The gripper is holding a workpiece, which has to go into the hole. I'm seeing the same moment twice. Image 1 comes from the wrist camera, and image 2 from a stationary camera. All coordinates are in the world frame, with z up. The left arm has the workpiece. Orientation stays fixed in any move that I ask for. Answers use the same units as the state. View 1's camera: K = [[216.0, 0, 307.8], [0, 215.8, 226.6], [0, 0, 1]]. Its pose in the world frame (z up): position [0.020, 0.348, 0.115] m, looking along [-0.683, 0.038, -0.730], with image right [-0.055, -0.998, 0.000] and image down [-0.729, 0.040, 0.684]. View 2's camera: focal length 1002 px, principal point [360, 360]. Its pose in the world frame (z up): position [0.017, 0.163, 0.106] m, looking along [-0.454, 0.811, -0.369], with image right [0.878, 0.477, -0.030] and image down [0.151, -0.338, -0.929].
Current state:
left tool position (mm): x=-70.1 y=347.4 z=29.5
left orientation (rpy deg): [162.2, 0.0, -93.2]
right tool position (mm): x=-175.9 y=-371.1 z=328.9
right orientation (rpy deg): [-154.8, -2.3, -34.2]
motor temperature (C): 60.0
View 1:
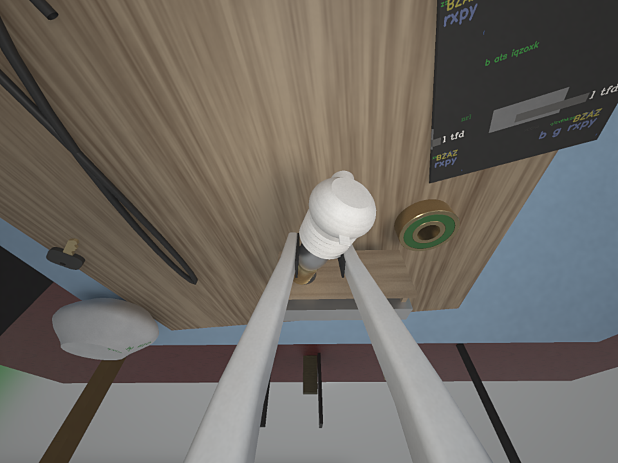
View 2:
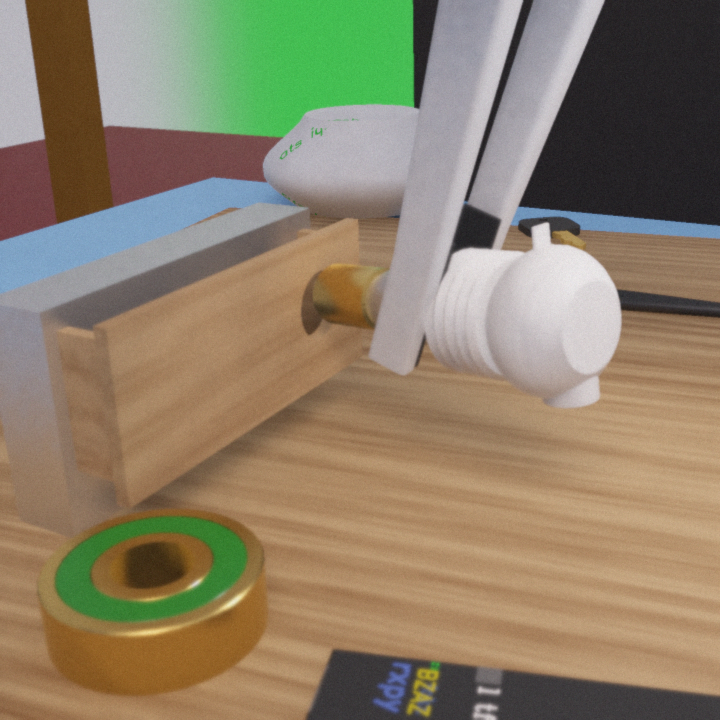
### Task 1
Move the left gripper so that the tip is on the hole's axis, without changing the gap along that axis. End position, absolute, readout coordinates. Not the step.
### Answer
x=-70.2 y=344.9 z=27.0
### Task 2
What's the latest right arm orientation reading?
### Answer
[-154.8, -2.3, -34.2]
